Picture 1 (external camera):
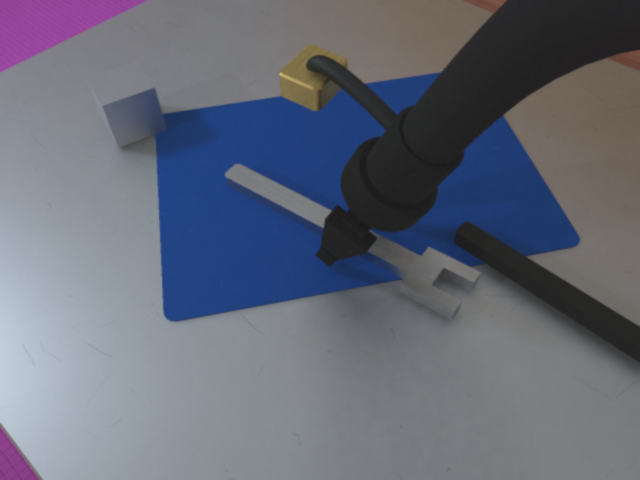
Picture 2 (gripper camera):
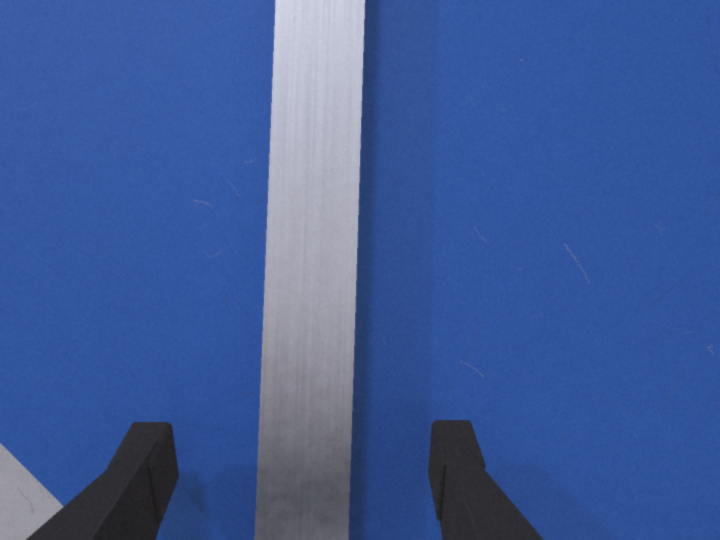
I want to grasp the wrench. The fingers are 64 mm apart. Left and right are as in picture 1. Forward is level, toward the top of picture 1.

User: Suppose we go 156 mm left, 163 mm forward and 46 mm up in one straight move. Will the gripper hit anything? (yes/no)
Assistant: no
